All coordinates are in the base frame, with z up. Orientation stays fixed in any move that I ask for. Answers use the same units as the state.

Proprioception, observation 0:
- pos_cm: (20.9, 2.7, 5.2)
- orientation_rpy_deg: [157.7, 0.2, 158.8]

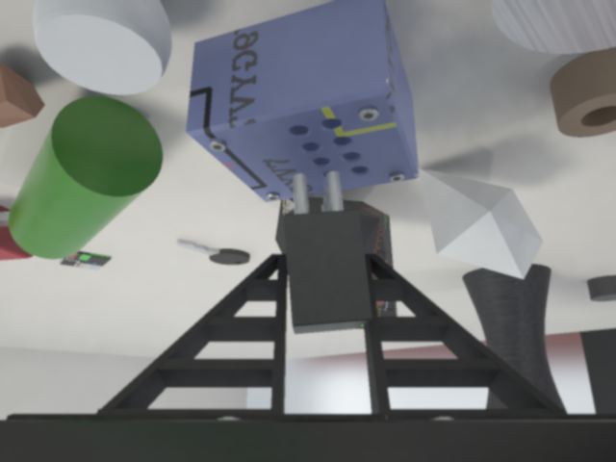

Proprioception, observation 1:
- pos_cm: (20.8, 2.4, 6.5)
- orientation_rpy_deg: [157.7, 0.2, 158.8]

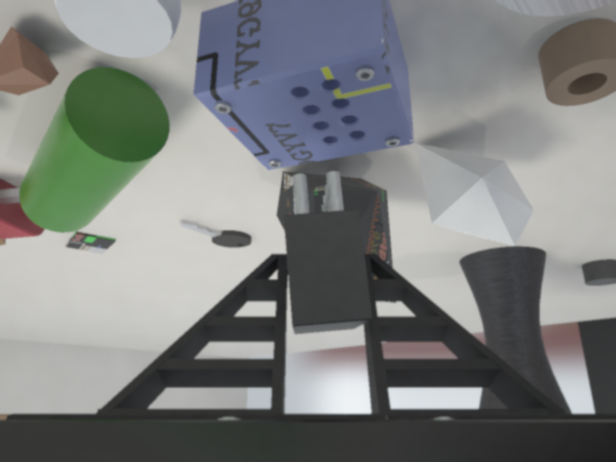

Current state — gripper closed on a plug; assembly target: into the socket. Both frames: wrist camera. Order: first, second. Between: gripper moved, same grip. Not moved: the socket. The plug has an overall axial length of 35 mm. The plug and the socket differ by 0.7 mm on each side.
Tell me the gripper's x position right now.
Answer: 20.8
